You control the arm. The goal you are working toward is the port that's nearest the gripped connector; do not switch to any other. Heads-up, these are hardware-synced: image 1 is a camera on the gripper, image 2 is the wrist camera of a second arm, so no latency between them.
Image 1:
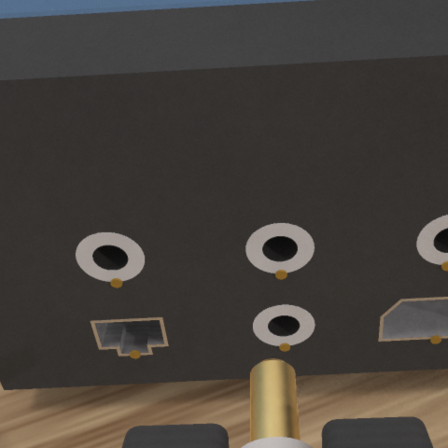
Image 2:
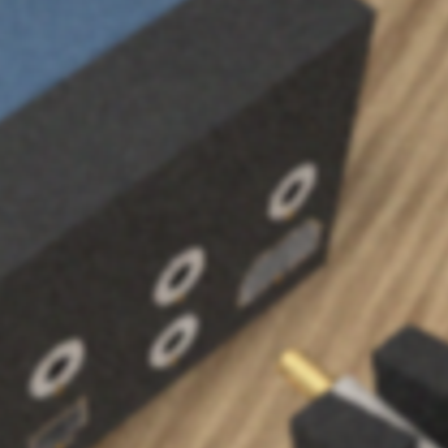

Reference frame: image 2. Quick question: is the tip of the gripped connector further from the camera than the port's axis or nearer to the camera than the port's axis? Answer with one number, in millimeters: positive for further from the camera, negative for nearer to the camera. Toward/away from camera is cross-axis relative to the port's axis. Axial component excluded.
-6

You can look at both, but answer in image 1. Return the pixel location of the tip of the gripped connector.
x=272, y=368

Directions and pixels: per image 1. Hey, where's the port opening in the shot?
x=280, y=248

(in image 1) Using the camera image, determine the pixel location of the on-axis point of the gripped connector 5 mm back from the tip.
x=273, y=406

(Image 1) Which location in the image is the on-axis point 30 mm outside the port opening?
x=291, y=425

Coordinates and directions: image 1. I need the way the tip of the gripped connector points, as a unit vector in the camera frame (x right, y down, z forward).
[-0.01, -0.53, 0.85]

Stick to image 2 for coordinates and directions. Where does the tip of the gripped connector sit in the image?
x=284, y=356

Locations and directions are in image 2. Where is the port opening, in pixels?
x=179, y=276

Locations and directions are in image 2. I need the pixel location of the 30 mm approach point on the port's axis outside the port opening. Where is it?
x=305, y=383

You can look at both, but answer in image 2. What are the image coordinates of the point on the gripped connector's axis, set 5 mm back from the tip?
x=306, y=375

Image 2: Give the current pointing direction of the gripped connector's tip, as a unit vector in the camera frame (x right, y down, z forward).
[-0.70, -0.62, 0.36]

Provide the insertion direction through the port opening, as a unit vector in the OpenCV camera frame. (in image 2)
[-0.70, -0.62, 0.36]

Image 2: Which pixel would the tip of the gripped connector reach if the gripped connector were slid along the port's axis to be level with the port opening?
x=173, y=262

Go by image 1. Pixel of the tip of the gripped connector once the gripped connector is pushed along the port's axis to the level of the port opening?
x=266, y=223

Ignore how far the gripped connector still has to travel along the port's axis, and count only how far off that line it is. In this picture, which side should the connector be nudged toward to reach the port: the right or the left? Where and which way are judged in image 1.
It should be nudged toward the right.

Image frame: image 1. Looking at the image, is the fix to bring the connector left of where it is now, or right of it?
The fix is to bring it right.
